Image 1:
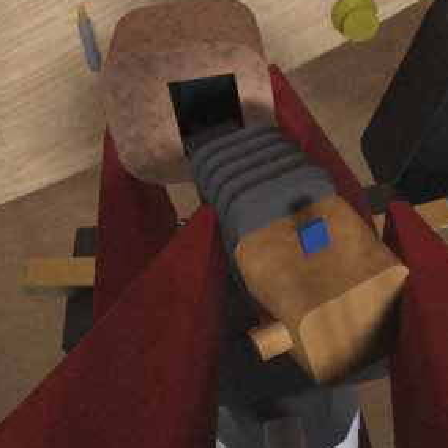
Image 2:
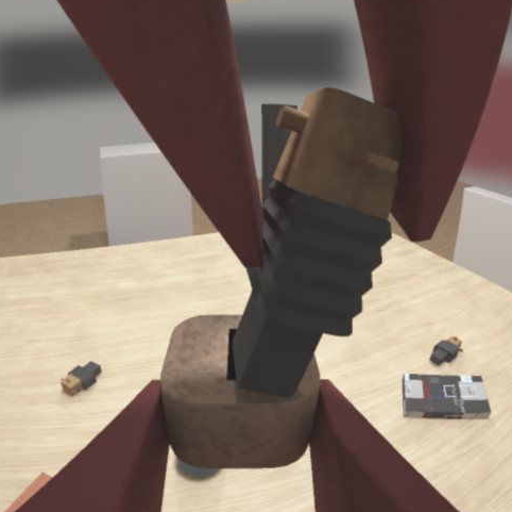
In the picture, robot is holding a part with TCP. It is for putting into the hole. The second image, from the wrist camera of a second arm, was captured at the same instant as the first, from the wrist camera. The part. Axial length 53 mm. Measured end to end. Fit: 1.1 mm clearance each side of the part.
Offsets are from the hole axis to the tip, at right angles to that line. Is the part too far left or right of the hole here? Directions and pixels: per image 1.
right

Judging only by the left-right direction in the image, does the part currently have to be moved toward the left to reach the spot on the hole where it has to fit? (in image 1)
Yes

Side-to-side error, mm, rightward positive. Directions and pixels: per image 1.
1.2 mm

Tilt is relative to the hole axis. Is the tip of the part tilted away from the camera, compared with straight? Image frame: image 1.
Yes

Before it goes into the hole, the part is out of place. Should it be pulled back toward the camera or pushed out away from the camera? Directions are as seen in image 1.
Pulled back

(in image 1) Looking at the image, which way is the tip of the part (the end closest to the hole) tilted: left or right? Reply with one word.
left

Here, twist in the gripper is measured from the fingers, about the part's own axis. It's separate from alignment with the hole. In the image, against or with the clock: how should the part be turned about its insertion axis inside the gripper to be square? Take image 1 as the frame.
with the clock

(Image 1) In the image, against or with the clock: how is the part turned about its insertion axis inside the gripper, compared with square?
against the clock

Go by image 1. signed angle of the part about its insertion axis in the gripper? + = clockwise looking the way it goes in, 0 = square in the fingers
-11°

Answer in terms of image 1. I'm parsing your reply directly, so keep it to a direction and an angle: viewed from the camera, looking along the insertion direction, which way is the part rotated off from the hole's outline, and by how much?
counterclockwise 3°

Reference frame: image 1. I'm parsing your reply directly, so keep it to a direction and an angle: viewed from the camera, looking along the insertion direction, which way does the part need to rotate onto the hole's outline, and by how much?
clockwise 3°

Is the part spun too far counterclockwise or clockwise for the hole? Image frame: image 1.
Counterclockwise
